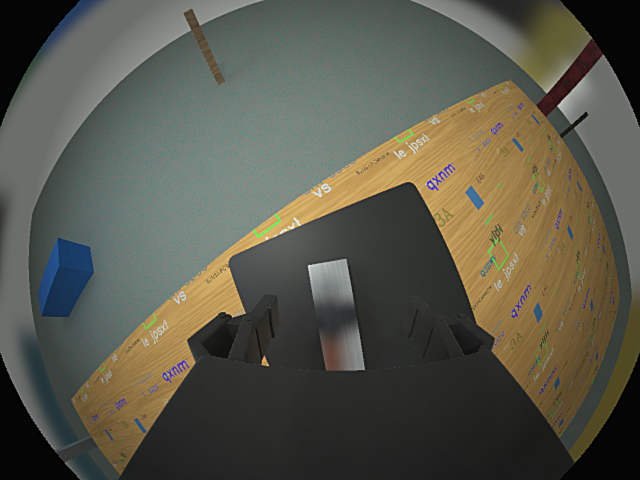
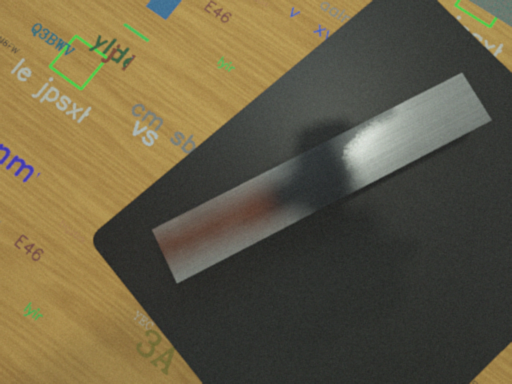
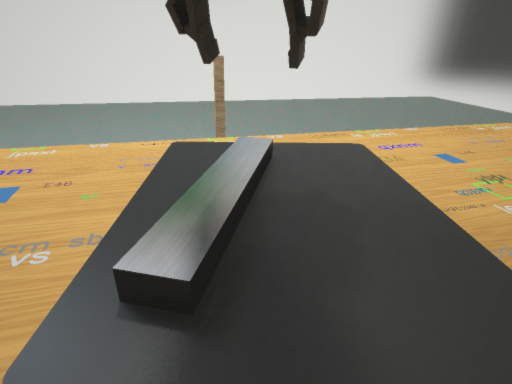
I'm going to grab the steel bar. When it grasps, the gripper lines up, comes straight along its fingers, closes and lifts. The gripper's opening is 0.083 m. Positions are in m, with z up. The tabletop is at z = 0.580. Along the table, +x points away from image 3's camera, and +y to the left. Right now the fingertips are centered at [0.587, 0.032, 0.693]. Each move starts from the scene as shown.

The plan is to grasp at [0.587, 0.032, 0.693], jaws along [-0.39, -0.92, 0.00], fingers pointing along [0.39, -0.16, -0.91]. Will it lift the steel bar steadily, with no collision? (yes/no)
no

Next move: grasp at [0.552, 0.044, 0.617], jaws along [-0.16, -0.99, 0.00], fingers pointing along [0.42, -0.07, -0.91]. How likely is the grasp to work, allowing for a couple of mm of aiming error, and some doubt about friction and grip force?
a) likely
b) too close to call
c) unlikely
c

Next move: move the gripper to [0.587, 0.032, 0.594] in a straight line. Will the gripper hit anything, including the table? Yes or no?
No
